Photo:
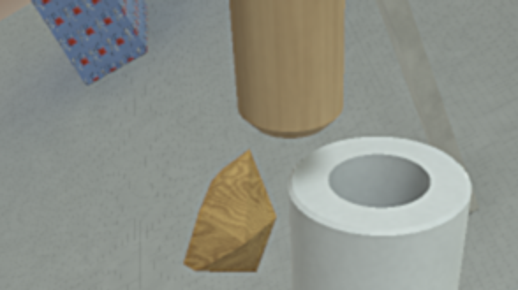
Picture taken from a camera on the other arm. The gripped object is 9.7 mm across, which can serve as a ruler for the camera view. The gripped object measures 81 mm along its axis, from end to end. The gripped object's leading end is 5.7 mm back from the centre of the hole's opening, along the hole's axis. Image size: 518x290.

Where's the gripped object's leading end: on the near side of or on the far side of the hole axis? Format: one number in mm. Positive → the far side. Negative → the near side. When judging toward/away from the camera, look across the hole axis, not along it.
0.5

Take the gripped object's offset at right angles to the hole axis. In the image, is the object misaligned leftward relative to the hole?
Yes

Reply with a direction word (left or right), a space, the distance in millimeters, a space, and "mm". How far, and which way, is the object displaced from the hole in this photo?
left 8.4 mm

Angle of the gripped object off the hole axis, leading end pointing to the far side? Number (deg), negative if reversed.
0

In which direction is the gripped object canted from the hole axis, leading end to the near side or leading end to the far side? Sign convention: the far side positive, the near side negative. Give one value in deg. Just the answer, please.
0
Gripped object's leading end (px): (290, 119)
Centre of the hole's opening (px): (379, 180)
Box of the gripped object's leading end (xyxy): [252, 102, 328, 138]
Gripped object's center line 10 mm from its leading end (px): (287, 3)
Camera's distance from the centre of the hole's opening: 9.0 cm
